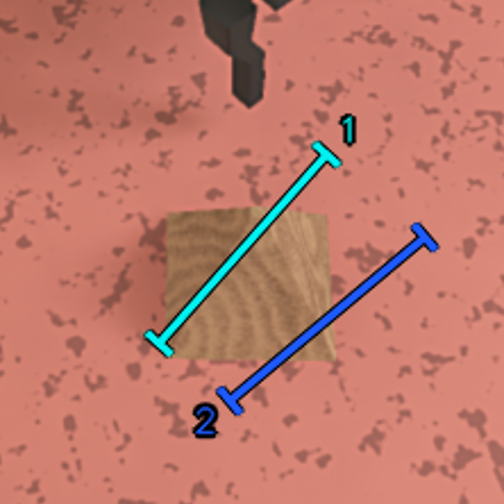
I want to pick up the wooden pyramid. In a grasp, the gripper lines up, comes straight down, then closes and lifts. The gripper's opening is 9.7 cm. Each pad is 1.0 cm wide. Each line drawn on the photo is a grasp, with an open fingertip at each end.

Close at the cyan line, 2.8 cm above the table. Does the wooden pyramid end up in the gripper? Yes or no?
No
